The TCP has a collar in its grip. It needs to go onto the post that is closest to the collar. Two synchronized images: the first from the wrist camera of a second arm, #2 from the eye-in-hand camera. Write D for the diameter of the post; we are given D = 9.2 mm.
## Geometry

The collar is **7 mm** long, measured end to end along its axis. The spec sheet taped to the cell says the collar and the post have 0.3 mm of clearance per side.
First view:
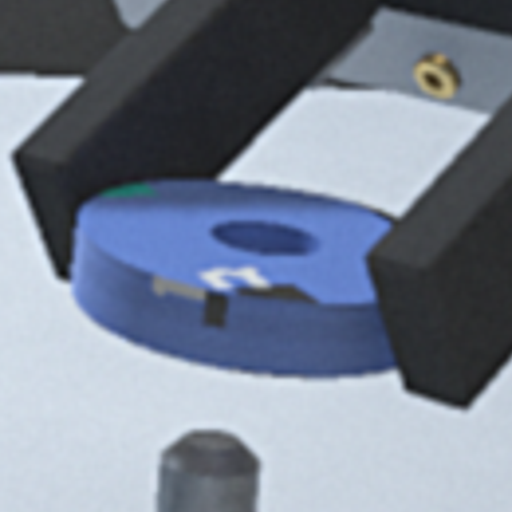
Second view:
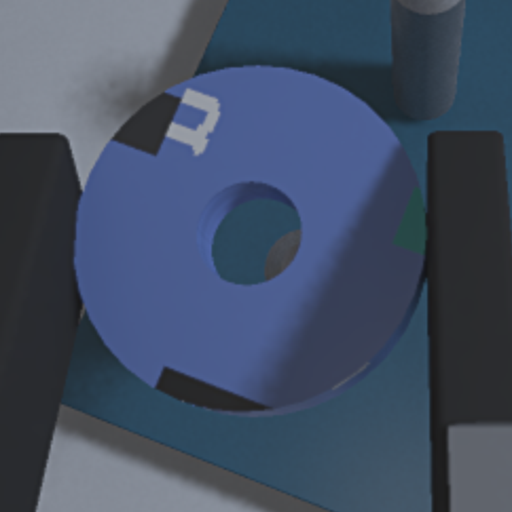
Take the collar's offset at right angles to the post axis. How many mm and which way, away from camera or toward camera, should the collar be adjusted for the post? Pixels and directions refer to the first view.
1 mm away from the camera.
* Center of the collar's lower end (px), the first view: (255, 312)
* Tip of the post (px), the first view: (211, 438)
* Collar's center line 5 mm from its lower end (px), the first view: (262, 259)
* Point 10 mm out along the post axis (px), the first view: (219, 333)
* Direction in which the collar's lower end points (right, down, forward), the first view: [-0.08, 0.95, 0.32]
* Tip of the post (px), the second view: (305, 265)
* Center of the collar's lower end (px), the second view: (261, 247)
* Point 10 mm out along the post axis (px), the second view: (297, 246)
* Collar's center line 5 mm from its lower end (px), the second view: (252, 237)
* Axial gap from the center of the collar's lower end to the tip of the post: 13 mm
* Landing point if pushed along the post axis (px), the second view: (274, 272)
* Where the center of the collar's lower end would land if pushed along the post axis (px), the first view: (245, 447)
